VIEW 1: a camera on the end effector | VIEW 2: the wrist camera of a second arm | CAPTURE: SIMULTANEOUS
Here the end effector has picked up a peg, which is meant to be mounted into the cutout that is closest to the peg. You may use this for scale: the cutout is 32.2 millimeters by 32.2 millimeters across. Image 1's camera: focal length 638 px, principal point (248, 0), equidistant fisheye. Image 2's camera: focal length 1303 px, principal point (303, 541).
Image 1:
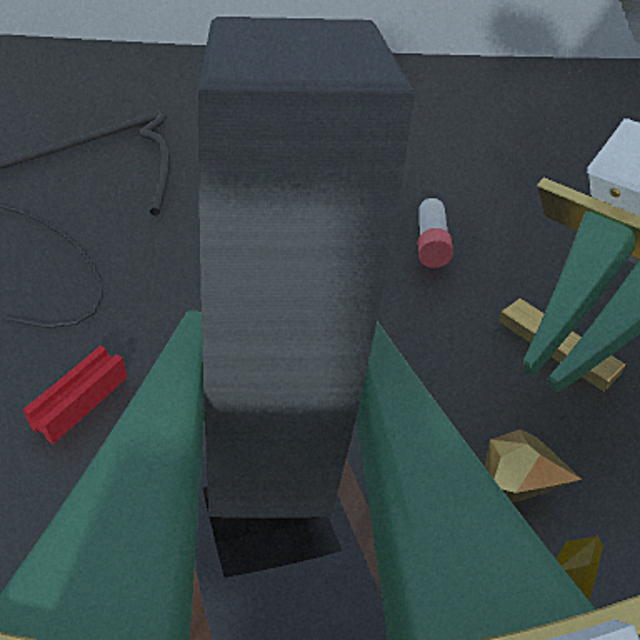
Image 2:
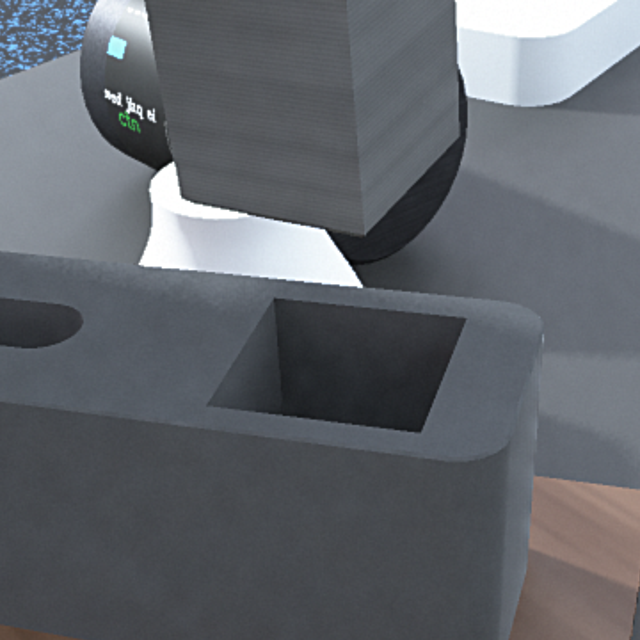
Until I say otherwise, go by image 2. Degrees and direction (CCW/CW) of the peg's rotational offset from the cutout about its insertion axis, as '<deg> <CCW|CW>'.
13 CW
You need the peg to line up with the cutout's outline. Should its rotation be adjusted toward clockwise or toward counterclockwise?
It should be adjusted toward counterclockwise.
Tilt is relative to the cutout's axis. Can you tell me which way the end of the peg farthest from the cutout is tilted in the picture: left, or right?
Left
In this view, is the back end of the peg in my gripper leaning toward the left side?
Yes
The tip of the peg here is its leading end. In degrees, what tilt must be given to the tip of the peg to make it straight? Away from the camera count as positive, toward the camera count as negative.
-3°
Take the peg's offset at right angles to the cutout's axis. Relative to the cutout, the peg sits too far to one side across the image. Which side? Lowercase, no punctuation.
left
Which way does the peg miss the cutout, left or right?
left
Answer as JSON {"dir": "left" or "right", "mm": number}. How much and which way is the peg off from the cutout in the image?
{"dir": "left", "mm": 2}
